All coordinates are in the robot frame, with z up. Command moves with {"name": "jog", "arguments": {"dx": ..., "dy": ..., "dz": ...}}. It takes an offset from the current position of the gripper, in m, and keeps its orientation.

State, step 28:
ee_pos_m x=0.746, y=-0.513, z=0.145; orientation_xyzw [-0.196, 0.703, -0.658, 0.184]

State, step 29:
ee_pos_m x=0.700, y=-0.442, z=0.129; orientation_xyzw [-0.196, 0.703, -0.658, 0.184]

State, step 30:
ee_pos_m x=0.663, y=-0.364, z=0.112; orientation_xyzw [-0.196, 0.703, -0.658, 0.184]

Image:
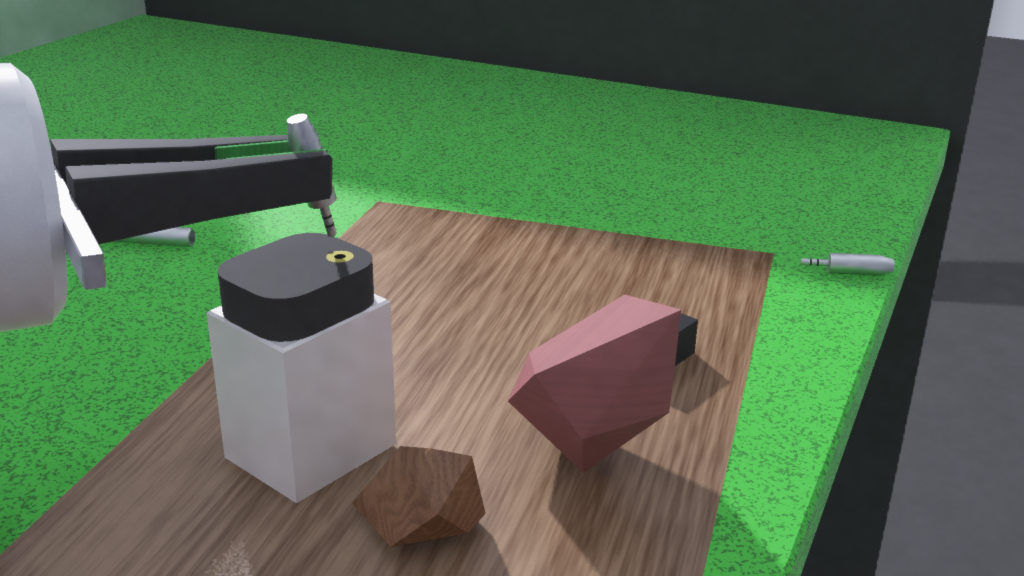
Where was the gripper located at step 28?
x=0.746, y=-0.513, z=0.145

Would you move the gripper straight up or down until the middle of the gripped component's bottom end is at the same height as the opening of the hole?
{"name": "jog", "arguments": {"dx": 0.000, "dy": 0.000, "dz": -0.005}}

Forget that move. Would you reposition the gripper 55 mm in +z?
{"name": "jog", "arguments": {"dx": 0.000, "dy": 0.000, "dz": 0.055}}
